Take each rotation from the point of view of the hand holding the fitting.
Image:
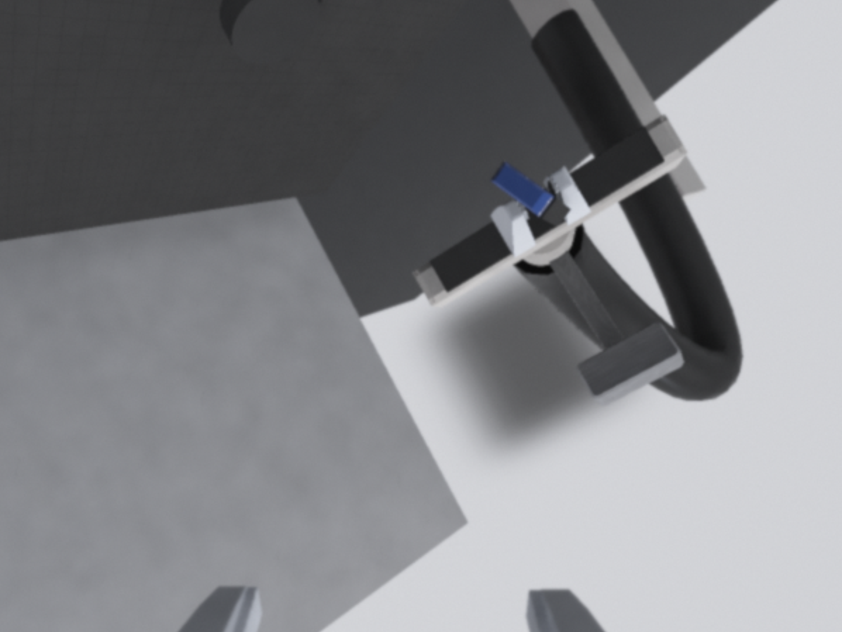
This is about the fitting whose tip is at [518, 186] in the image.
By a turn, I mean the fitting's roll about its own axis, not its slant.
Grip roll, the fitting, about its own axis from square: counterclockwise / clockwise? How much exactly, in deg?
21.6 degrees clockwise
